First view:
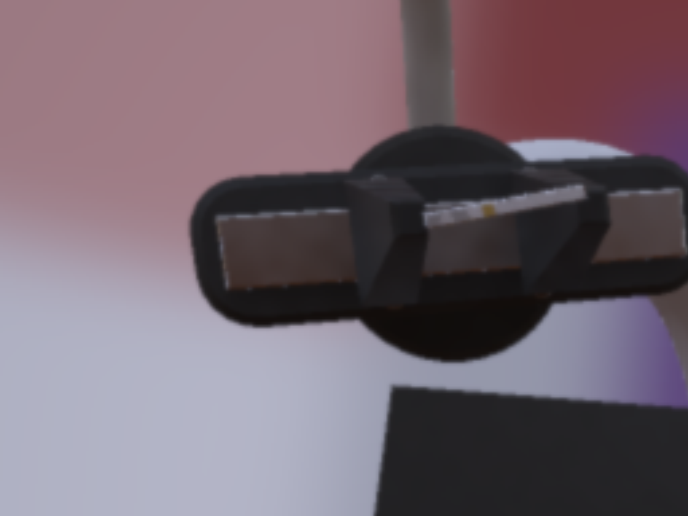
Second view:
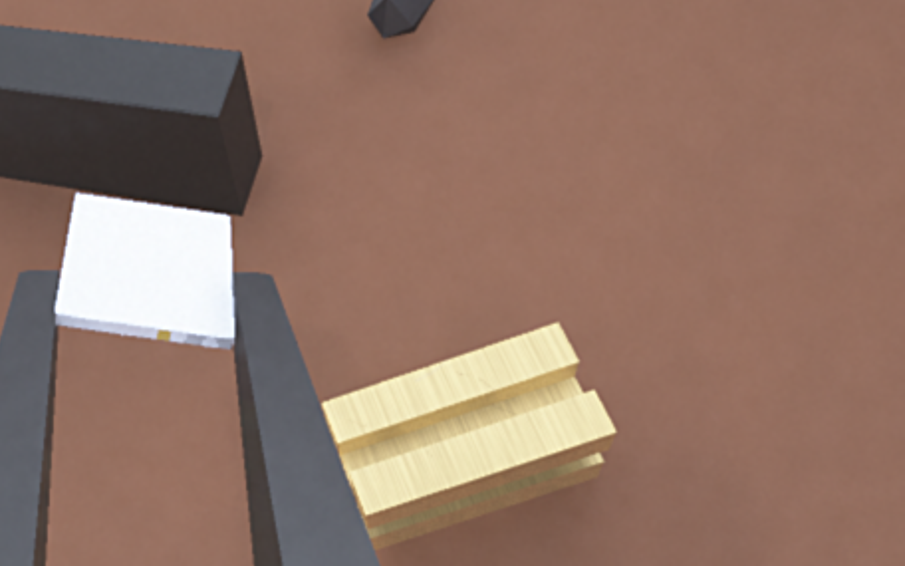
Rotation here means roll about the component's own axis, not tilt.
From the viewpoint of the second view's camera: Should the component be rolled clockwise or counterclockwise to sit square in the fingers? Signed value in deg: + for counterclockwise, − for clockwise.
7.0

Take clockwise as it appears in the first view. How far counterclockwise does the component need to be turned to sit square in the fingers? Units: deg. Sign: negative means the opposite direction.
-7.0

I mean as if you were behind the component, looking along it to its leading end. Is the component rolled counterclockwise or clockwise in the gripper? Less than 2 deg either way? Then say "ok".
clockwise

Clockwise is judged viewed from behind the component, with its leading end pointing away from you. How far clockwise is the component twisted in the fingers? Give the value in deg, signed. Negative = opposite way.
7.0
